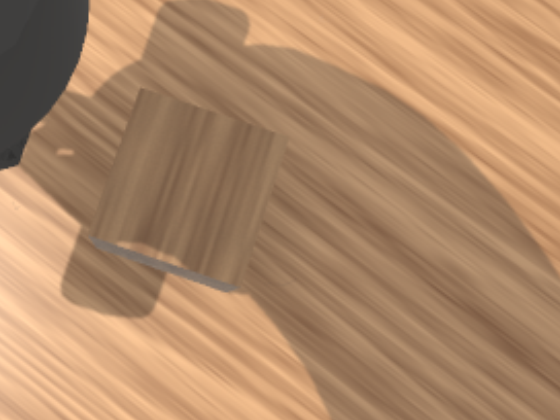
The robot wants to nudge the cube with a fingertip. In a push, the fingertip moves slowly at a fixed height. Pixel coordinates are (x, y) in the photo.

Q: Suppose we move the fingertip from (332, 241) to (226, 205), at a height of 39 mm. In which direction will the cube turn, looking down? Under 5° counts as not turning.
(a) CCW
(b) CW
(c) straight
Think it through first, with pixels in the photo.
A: In the photo, it goes mostly left.
The center of mass is at (185, 196). Projected to the push's height, it's at (187, 191).
The push's line passes through the center of mass.
Pushing left, through the center of mass, slides it with almost no turn.
Answer: c
